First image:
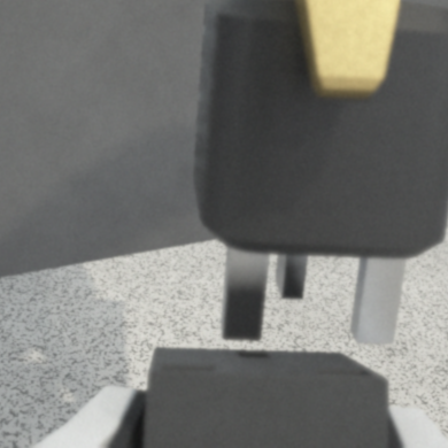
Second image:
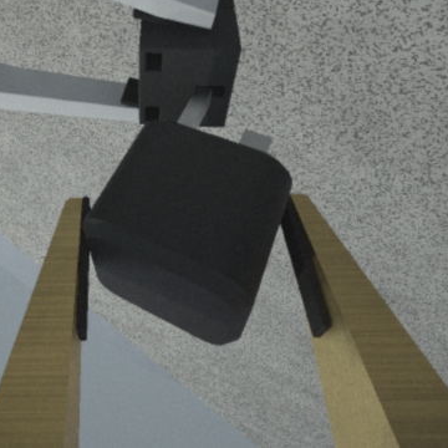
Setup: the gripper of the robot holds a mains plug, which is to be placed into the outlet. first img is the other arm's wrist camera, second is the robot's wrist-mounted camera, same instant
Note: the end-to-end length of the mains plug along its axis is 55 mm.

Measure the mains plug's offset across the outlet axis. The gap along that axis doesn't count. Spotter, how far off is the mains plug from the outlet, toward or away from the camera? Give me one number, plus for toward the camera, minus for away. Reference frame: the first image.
-16 mm

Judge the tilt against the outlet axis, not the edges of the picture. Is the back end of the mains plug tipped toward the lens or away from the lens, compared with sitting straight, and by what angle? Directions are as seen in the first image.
Toward the lens, 23°

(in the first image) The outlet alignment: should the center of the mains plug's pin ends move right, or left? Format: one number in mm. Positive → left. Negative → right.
6

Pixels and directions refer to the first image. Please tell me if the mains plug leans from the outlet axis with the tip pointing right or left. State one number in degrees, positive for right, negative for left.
-4

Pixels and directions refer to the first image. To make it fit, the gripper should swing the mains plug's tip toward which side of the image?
Right

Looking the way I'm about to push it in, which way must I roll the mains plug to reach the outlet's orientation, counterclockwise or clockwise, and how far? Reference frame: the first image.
Clockwise, 3°.

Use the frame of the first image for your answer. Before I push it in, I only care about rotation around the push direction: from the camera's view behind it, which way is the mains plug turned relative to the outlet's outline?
Counterclockwise
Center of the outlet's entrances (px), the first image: (258, 360)
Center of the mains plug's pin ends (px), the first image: (295, 310)
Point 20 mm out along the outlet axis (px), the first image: (261, 231)
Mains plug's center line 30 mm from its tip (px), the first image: (314, 147)
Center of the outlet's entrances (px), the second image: (185, 91)
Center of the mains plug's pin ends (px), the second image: (233, 128)
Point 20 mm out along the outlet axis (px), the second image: (186, 144)
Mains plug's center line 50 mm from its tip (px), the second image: (164, 276)
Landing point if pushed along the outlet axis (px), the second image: (231, 111)
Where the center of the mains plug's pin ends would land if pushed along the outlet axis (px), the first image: (294, 350)
